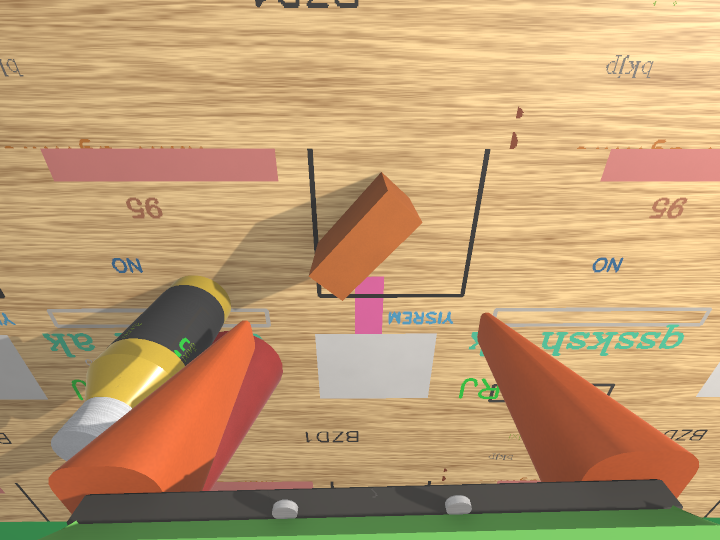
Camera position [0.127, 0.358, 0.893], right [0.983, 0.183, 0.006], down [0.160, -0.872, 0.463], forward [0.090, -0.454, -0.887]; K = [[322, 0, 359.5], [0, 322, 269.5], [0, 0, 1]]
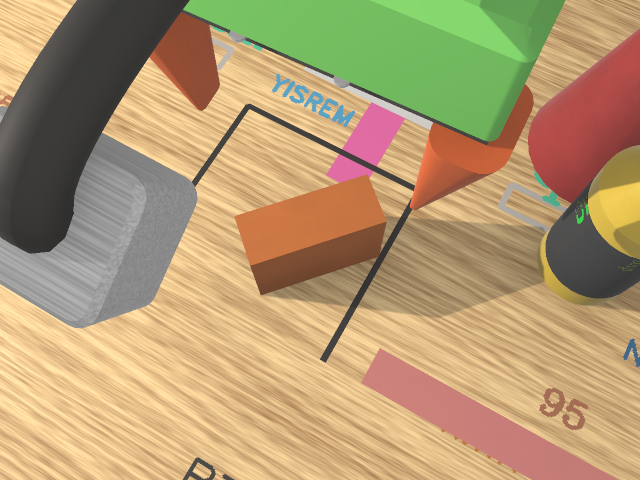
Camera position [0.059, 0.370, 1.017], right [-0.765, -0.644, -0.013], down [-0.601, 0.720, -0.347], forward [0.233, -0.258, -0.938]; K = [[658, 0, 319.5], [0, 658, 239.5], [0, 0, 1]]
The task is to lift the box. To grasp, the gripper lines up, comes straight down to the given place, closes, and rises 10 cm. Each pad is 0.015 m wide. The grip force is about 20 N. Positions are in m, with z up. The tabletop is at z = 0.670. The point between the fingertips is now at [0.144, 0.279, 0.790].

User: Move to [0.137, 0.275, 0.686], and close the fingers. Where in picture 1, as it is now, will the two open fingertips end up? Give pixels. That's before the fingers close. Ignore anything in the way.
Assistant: [286, 241] and [416, 236]

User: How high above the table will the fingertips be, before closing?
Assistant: 0.016 m

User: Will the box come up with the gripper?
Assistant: Yes
